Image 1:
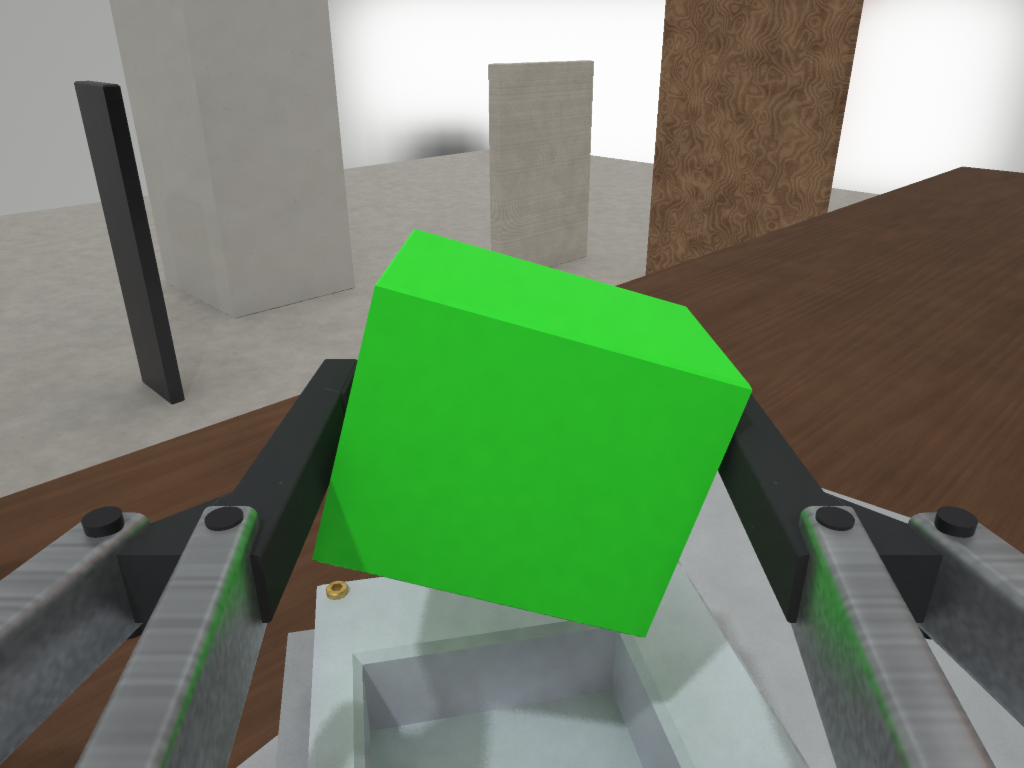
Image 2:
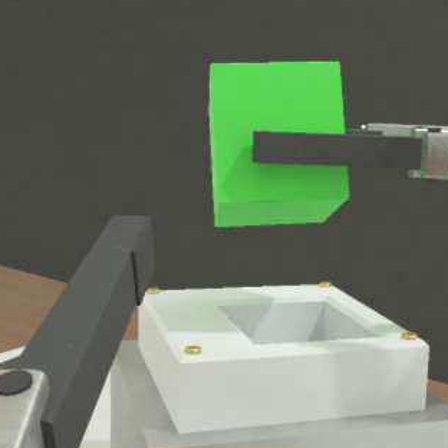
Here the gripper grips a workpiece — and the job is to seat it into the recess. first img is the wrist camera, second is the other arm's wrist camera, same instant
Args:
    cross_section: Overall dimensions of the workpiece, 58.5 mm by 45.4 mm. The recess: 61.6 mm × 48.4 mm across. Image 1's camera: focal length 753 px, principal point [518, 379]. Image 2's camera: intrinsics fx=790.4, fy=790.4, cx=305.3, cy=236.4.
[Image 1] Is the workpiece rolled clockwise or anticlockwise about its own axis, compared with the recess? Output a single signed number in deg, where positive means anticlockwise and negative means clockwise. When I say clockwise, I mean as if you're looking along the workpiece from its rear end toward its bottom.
-12

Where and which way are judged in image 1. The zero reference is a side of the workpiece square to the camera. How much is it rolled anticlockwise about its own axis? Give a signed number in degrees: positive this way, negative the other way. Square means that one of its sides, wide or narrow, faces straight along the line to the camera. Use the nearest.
8

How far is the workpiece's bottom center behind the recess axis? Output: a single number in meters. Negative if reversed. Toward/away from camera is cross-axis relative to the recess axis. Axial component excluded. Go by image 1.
0.0098

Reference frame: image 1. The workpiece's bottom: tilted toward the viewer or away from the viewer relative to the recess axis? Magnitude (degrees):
toward, 3 deg

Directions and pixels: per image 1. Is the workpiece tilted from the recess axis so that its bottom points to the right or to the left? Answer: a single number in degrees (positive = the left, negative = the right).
16
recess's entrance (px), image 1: [513, 720]
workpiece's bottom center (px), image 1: [486, 529]
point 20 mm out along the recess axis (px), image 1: [513, 648]
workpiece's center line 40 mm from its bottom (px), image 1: [545, 345]
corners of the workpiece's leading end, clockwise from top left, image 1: [363, 444], [609, 506], [640, 637], [315, 561]
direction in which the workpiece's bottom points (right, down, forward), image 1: [-0.28, 0.90, 0.34]
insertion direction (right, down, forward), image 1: [0.00, 0.91, 0.42]
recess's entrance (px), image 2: [295, 317]
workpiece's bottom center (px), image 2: [276, 214]
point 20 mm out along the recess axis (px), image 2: [297, 267]
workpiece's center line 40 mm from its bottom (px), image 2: [270, 111]
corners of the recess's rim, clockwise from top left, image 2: [218, 301], [325, 296], [384, 335], [258, 343]
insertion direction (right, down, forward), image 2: [-0.04, 0.99, 0.16]
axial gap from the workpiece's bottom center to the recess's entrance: 0.0415 m
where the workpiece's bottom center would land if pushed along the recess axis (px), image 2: [272, 320]
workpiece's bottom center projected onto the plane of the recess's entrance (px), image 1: [489, 684]

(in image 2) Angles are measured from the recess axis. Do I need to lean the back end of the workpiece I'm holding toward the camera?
Yes.
